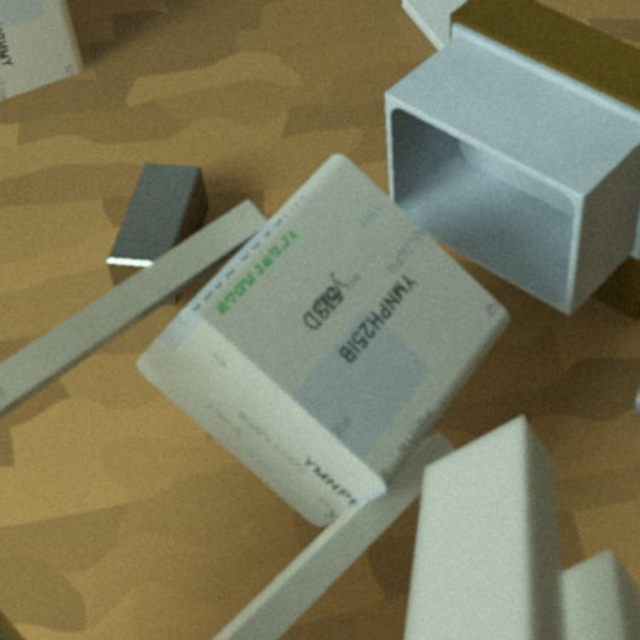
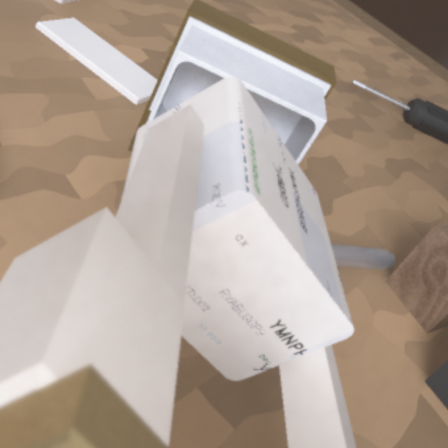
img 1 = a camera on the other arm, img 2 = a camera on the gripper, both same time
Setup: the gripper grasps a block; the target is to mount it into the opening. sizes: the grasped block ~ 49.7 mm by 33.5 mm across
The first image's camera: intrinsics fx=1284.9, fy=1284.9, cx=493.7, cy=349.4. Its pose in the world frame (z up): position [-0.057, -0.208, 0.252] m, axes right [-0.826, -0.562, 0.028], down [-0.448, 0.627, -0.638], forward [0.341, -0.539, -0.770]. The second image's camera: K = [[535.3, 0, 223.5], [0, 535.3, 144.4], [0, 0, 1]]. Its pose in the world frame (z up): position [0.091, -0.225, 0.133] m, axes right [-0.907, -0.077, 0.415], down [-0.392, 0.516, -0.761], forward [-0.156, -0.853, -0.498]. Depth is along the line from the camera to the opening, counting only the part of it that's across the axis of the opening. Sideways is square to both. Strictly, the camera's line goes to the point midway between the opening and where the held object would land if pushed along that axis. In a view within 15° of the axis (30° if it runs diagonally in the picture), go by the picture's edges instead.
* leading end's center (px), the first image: (391, 266)
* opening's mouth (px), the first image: (478, 207)
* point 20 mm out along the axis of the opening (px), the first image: (424, 256)
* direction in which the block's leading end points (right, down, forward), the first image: [0.48, -0.66, 0.58]
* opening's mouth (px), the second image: (229, 132)
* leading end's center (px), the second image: (230, 166)
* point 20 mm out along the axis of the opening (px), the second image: (222, 162)
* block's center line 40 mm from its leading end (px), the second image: (236, 268)
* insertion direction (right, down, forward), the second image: [0.12, -0.50, 0.86]
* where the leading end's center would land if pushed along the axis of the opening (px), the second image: (240, 116)
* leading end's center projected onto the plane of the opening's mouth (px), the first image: (481, 185)

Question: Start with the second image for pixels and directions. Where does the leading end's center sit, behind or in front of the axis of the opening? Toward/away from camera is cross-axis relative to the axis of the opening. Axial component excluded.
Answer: in front

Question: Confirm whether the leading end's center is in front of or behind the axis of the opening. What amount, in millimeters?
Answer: in front, 6.8 mm

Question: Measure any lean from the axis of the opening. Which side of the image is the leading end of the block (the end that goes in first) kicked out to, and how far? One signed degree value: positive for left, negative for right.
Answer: 8°

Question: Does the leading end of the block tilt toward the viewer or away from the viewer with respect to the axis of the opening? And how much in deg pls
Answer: toward, 1°

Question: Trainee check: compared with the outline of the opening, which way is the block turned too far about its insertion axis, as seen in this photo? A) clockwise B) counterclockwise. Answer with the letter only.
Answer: A

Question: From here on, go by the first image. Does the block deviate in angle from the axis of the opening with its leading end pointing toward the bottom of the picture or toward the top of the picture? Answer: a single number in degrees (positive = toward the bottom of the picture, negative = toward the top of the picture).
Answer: -6
